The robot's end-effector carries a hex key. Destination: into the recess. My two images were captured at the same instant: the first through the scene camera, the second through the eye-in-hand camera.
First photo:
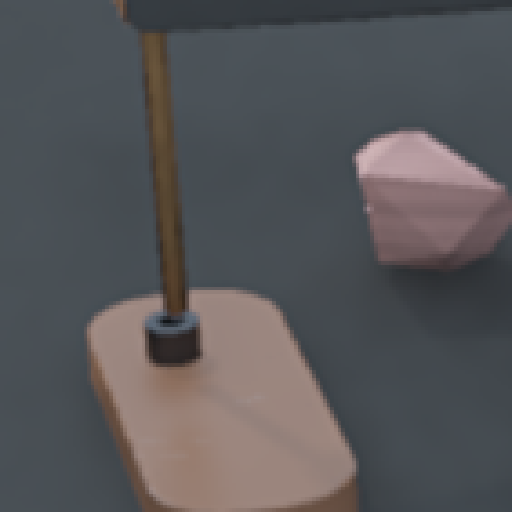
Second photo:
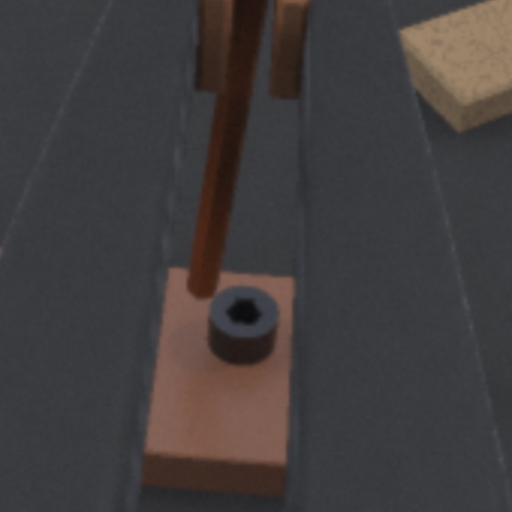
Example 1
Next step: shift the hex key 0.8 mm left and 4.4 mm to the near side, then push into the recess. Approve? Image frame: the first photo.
No. That move goes the wrong way. Tilt the hex key's rear end 4 degrees to the near side, pivoting on its tip. Twist it 14 degrees clockwise, as seen from its rear end. Shift the hex key 0.8 mm left and 4.4 mm to the far side. Then push it straight in.
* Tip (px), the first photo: x=176, y=311
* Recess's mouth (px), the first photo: x=171, y=320
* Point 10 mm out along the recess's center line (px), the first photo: x=165, y=248
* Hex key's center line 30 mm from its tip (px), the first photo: x=157, y=83
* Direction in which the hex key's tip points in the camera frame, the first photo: [0.04, 0.89, 0.45]
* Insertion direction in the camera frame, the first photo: [0.03, 0.86, 0.51]
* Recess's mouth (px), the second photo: x=244, y=311
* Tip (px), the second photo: x=201, y=289
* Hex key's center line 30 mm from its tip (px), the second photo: x=237, y=75
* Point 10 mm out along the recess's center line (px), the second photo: x=250, y=248
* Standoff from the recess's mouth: 3.1 mm
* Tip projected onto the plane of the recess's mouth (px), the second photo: x=200, y=308
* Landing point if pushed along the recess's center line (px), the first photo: x=178, y=334
